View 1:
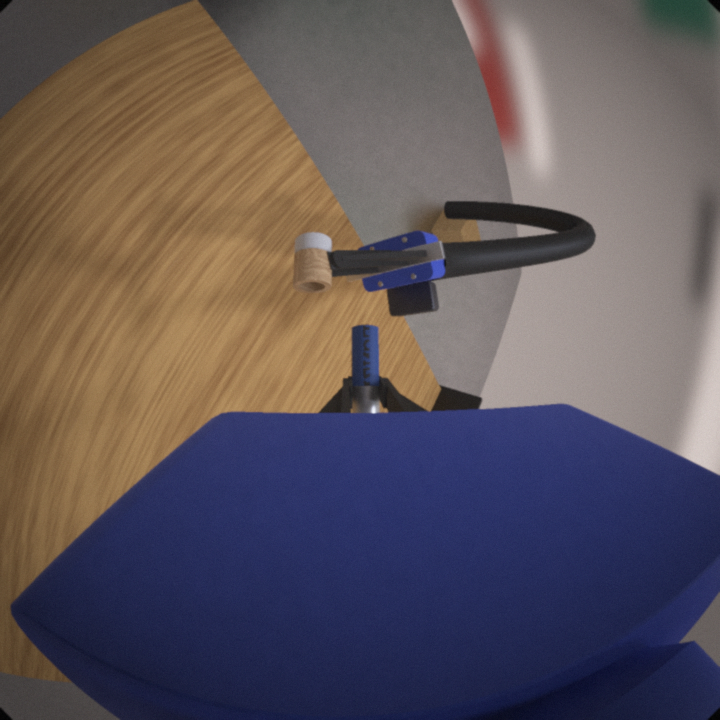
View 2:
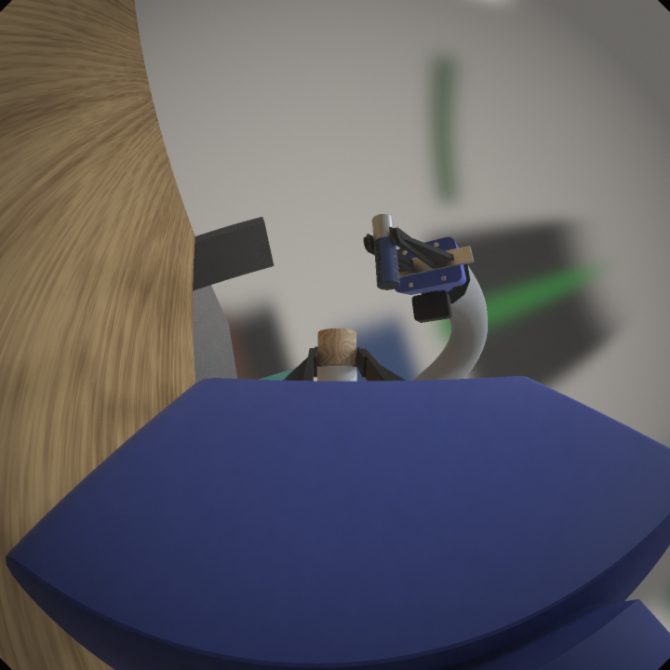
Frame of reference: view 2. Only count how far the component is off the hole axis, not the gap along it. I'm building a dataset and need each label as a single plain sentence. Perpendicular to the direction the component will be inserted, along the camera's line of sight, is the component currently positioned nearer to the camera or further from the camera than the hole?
It is positioned nearer to the camera.

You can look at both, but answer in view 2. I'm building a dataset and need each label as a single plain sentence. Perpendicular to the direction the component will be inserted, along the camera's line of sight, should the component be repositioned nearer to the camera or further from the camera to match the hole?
It should be repositioned further from the camera.

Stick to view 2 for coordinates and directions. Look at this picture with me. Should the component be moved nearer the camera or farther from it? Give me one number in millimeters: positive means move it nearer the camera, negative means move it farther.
-2 mm

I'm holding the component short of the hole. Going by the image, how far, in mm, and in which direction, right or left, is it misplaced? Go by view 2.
32 mm, right
